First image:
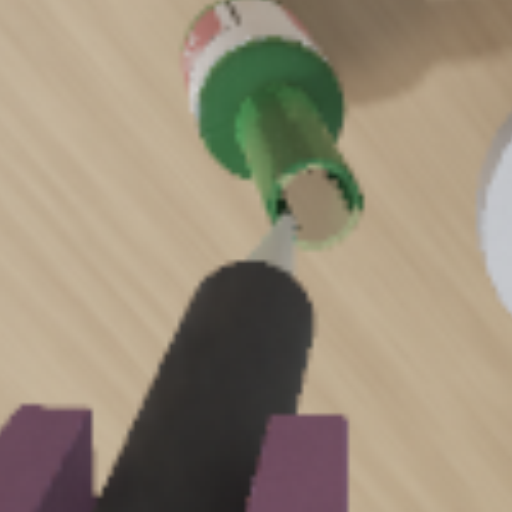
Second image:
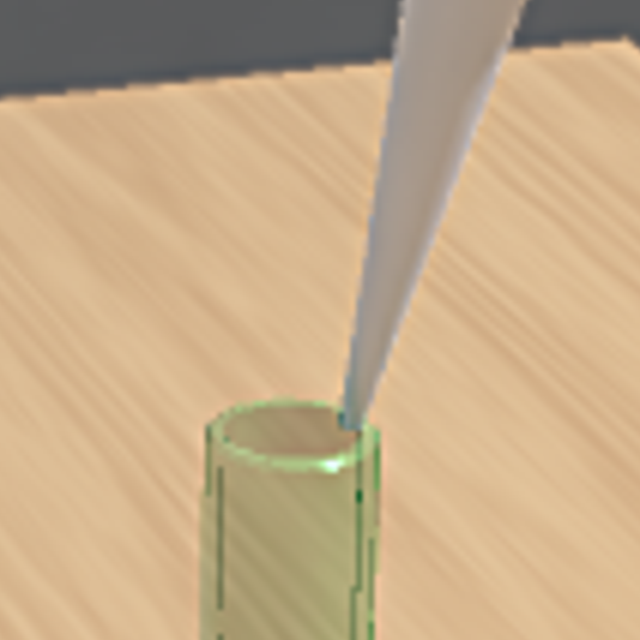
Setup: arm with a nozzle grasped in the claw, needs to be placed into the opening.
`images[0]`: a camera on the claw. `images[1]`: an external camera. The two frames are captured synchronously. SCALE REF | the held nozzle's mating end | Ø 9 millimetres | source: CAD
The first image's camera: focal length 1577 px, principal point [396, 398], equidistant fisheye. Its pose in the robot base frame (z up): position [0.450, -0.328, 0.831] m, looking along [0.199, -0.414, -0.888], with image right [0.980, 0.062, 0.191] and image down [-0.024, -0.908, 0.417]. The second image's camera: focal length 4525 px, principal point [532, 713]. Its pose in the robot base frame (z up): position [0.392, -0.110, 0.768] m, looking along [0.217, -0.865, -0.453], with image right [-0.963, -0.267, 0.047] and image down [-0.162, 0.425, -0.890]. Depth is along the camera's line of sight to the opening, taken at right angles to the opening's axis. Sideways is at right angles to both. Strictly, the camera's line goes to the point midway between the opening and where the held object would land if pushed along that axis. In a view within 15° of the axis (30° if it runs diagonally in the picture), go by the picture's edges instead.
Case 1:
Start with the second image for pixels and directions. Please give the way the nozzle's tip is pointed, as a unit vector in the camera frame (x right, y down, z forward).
[-0.24, 0.81, 0.53]

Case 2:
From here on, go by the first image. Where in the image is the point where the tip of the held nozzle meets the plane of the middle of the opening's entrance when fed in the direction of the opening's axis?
[286, 219]

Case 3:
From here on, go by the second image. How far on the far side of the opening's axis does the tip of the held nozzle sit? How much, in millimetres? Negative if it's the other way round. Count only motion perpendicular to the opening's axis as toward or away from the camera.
0.6

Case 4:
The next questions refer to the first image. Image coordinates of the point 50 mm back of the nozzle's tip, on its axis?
[240, 353]

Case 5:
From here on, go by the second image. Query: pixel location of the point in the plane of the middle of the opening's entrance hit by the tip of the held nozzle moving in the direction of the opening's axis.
[350, 429]

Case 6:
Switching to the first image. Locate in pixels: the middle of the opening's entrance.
[315, 205]

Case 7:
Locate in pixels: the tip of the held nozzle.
[286, 219]

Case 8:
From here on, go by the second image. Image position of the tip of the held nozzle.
[350, 424]

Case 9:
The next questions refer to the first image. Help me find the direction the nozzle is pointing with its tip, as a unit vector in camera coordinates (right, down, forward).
[0.02, -0.37, 0.93]

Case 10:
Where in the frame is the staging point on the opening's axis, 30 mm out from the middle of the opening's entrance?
[354, 289]

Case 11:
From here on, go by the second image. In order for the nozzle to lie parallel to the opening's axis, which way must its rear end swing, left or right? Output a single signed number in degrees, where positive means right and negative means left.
-11

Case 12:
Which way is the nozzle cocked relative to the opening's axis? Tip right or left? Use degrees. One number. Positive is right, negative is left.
-11

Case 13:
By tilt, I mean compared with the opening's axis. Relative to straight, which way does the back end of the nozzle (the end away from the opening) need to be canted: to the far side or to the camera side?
Far side

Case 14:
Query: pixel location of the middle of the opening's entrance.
[292, 430]

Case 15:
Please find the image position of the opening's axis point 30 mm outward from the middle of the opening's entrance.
[303, 25]

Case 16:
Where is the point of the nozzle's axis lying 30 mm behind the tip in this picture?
[449, 49]
